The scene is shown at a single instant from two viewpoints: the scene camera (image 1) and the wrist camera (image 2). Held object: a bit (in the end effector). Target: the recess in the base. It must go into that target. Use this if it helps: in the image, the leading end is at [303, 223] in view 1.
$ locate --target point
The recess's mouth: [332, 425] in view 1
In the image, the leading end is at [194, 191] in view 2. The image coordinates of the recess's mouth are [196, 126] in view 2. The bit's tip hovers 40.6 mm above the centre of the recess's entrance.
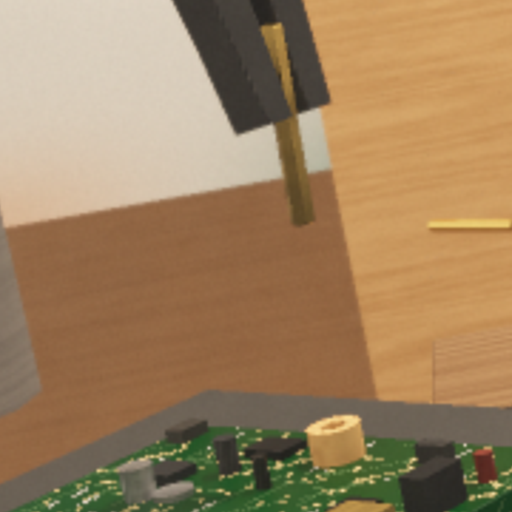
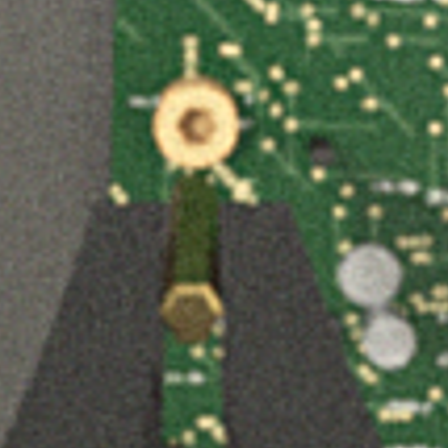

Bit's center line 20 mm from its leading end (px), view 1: [285, 120]
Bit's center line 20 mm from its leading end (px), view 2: [193, 247]
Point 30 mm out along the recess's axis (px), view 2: [195, 191]
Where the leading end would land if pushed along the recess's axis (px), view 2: [196, 103]
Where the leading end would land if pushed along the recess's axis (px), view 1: [344, 425]
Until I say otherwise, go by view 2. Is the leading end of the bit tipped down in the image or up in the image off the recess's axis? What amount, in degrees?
2.2° down
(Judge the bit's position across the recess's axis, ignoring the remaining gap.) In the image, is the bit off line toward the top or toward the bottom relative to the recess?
Toward the top
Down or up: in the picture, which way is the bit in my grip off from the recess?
up
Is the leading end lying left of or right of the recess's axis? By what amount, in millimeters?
0 mm
